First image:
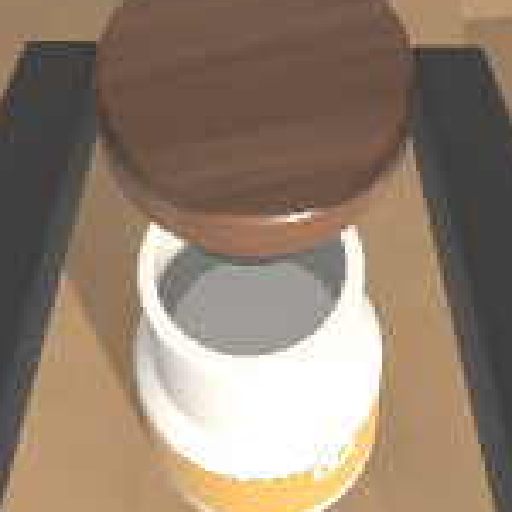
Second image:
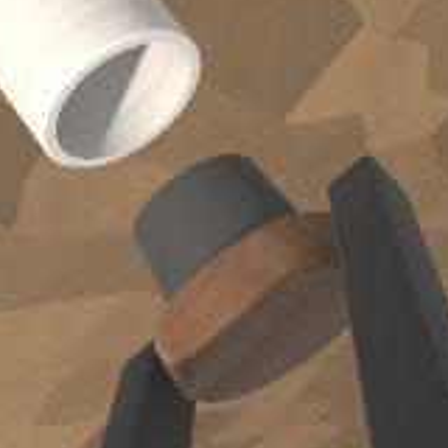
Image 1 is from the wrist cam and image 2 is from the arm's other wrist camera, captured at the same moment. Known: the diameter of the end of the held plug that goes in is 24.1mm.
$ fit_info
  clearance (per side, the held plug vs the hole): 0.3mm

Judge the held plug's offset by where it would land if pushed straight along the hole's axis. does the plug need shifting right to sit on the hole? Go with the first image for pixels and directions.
no
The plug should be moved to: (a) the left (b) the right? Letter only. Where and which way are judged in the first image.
a
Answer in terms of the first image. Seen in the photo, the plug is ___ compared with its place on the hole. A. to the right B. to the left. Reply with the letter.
A
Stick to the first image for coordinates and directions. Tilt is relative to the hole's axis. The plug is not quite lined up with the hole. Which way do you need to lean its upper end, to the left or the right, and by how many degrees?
To the left, 2.4°
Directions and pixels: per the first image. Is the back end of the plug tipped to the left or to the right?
right
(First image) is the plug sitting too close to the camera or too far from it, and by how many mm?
too far from the camera, 1.1 mm
